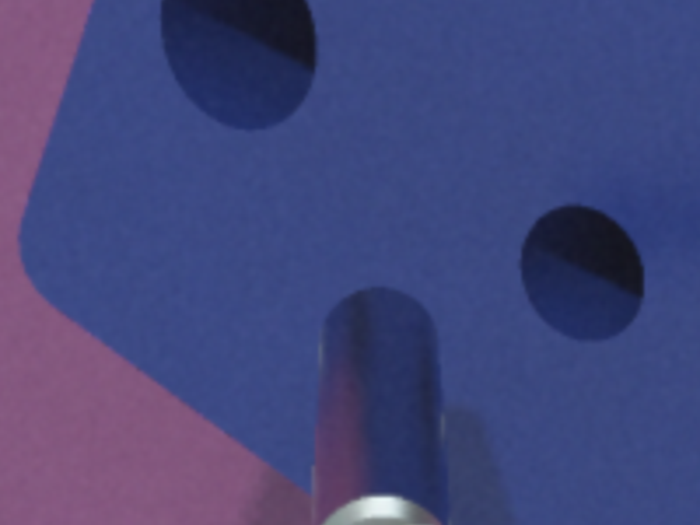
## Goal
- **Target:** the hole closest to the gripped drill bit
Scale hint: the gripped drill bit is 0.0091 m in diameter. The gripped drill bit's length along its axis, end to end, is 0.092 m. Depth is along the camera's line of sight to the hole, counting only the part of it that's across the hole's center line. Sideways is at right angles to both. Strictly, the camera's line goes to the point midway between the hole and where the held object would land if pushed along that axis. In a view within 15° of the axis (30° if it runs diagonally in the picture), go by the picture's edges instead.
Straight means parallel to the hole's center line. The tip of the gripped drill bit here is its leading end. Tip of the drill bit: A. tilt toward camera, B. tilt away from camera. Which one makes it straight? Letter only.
A
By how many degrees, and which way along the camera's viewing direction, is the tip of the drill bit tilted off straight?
27° away from the camera
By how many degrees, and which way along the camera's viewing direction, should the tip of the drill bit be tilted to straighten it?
27° toward the camera
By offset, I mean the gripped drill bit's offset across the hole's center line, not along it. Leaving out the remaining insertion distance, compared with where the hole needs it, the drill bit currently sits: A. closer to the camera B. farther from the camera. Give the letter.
B
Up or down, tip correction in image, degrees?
Down 18°
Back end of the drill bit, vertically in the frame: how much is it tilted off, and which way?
18°, down
